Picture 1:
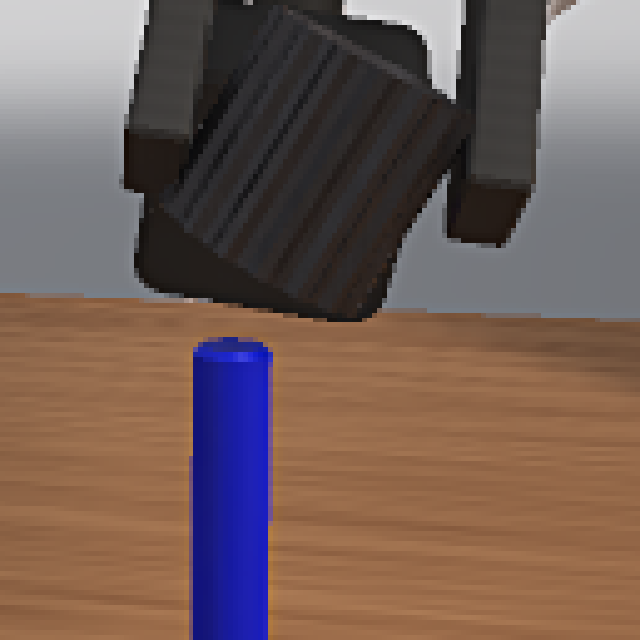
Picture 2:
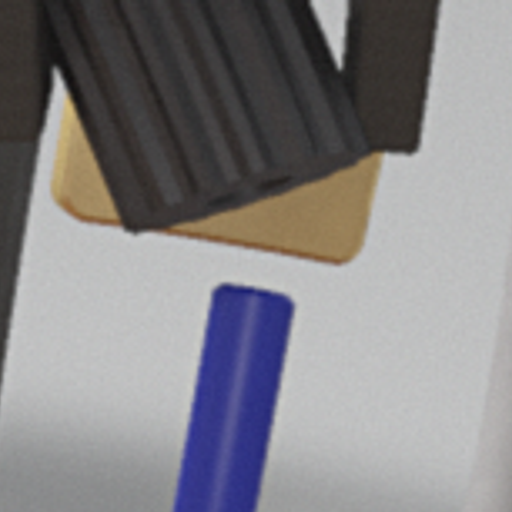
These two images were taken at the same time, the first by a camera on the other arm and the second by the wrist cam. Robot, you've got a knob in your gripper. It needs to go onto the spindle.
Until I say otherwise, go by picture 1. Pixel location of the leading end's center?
x=256, y=254
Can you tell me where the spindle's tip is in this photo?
x=232, y=345
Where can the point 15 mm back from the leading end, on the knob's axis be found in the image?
x=351, y=101
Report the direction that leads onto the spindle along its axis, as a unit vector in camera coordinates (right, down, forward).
[0.02, 0.99, 0.16]
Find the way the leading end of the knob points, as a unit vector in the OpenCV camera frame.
[-0.46, 0.85, 0.26]
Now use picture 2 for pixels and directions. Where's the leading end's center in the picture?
x=249, y=191
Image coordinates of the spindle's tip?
x=255, y=289
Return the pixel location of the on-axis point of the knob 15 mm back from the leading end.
x=175, y=13
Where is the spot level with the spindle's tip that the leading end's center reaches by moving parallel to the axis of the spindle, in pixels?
x=232, y=281
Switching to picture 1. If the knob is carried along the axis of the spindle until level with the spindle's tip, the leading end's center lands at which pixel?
x=255, y=335
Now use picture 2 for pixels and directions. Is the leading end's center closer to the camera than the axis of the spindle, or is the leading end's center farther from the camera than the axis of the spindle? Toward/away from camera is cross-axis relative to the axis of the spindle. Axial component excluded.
closer
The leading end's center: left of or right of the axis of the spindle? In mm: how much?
left, 2 mm
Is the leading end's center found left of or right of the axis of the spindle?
left
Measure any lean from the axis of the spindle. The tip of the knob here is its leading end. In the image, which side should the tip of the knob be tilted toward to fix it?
Left
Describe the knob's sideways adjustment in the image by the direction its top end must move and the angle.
Right, 30°
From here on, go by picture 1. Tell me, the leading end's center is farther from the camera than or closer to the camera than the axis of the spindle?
farther
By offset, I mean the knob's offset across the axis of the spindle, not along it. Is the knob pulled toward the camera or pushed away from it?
pushed
